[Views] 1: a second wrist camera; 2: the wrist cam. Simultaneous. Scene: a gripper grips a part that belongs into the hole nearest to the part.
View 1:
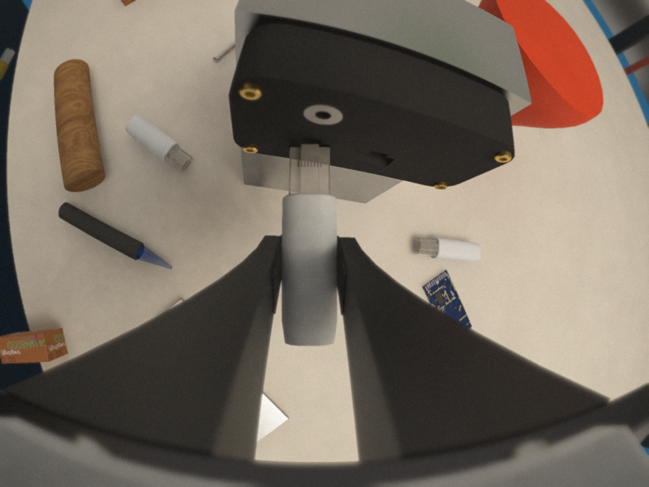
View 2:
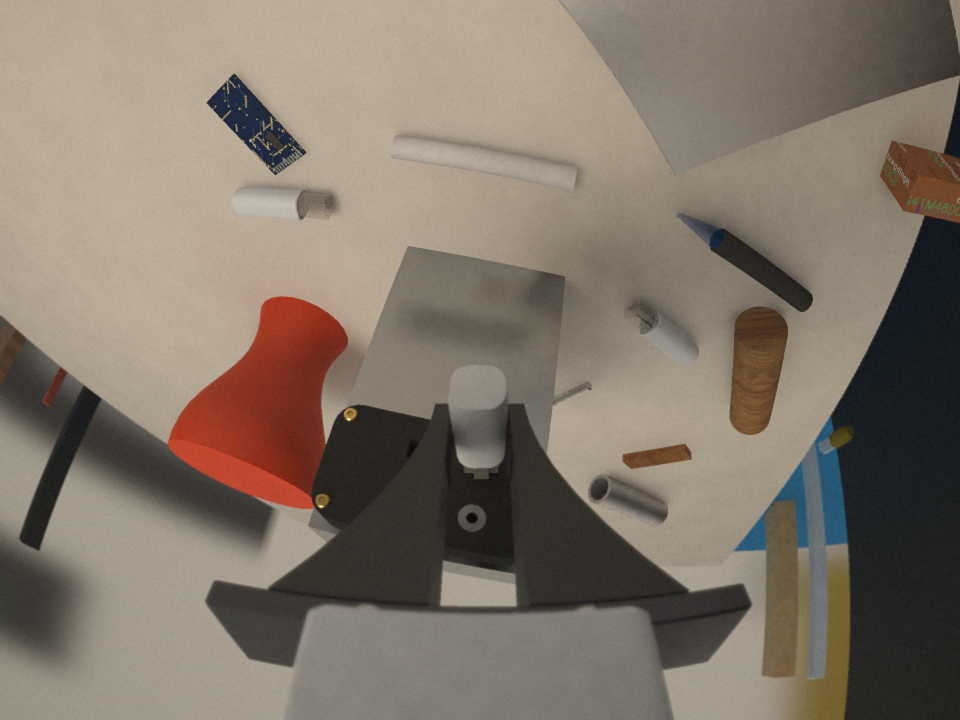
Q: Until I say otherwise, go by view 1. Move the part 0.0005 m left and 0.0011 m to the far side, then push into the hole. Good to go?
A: No. Tilt the part's back end 6° left, pivoting on its tip. Turn it 10° clockwise, as seen from its back end. Then make that move, and guide it straight in.
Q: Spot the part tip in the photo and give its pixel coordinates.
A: (309, 151)
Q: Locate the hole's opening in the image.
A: (308, 146)
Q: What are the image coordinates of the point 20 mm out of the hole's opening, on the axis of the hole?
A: (300, 208)
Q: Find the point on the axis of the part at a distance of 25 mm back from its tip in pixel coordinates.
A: (309, 233)
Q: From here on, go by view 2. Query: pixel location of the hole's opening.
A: (482, 463)
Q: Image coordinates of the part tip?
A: (481, 464)
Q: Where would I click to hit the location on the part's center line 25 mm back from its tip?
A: (480, 436)
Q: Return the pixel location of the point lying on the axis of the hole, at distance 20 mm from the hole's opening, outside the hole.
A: (488, 442)
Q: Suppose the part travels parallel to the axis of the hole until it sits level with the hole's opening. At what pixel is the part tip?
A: (480, 466)
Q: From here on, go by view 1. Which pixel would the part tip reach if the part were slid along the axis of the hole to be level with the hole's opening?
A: (310, 145)
